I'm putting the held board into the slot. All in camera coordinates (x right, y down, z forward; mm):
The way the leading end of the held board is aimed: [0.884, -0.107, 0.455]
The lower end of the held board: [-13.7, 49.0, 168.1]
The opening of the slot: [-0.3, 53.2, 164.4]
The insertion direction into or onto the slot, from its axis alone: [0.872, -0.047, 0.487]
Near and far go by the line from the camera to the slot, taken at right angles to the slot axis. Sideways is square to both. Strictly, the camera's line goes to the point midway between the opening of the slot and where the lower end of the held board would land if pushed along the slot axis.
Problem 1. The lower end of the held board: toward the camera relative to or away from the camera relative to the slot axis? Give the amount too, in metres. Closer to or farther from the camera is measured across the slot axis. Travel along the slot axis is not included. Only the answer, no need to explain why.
away, 0.008 m
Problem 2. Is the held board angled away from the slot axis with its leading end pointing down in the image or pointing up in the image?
up
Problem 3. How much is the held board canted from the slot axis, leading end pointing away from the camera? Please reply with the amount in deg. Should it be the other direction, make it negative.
-3
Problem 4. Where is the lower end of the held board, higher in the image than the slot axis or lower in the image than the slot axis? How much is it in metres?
higher, 0.008 m
